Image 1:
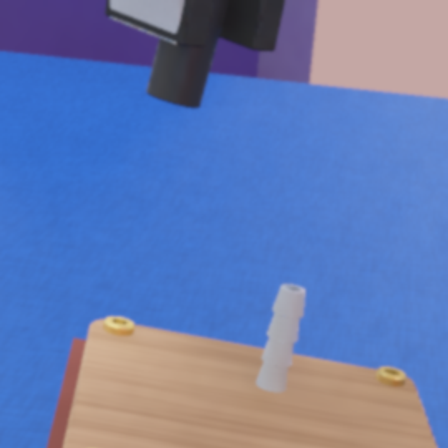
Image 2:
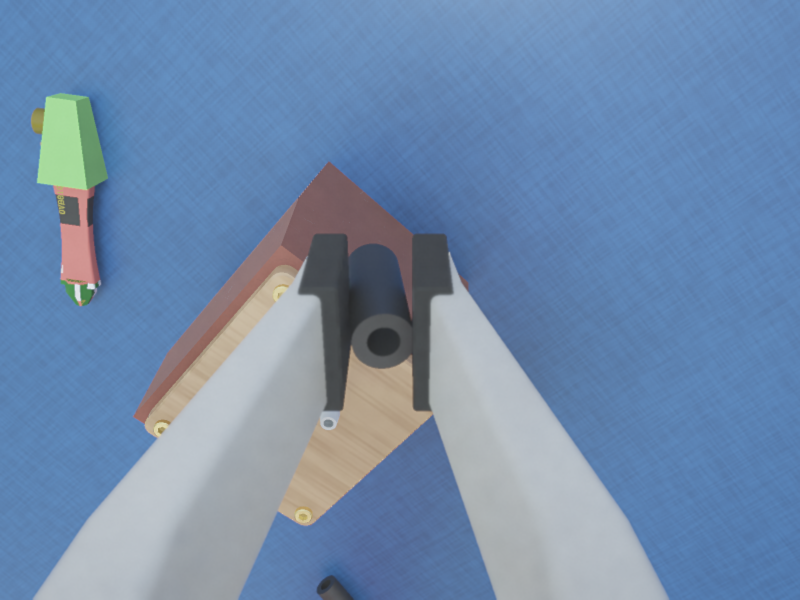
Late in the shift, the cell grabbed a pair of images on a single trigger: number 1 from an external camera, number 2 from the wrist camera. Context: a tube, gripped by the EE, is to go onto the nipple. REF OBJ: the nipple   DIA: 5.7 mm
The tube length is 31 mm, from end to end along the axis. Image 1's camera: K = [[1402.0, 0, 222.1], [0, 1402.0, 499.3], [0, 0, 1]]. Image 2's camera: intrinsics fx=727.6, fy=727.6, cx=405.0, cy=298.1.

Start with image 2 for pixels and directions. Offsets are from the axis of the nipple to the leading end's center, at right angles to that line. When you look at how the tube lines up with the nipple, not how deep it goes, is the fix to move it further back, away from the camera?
Yes
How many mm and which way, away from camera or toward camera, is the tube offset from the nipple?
57 mm toward the camera.
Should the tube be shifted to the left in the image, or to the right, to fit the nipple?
It should be shifted to the left.
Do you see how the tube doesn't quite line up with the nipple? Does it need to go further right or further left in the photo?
It needs to go further left.
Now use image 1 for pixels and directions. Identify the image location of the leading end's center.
(172, 100)
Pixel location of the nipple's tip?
(293, 288)
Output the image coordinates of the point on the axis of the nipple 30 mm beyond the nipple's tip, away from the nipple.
(332, 121)
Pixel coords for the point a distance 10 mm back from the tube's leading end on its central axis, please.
(185, 51)
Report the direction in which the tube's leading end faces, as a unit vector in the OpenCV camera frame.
[-0.27, 0.89, 0.37]
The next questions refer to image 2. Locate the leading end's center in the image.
(372, 267)
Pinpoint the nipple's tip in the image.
(328, 423)
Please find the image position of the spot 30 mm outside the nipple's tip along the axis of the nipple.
(316, 502)
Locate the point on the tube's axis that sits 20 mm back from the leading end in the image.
(379, 312)
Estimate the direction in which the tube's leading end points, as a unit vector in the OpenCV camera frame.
[-0.11, -0.47, 0.88]
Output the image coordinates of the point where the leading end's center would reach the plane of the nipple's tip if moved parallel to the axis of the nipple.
(375, 233)
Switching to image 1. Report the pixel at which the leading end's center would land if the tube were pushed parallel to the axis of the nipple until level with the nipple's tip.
(157, 188)
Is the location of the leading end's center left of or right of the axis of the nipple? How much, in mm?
30 mm left
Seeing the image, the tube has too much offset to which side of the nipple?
The left
